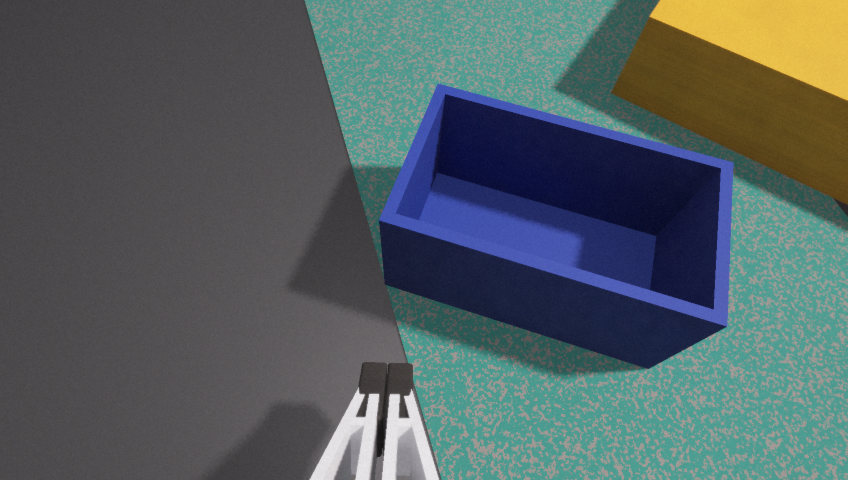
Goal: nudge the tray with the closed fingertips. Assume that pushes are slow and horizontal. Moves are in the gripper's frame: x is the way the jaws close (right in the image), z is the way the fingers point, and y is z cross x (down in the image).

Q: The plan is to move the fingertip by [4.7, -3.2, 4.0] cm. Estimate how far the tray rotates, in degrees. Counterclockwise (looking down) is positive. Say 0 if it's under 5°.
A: 0

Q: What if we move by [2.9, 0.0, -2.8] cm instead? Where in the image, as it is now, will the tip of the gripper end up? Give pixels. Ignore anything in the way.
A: [503, 464]

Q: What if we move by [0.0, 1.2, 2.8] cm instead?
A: [392, 356]
